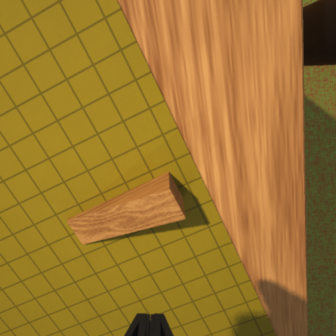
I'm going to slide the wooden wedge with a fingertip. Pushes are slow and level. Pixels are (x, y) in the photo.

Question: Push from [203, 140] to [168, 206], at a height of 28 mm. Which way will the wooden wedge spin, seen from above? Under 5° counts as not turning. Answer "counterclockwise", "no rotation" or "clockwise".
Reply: clockwise
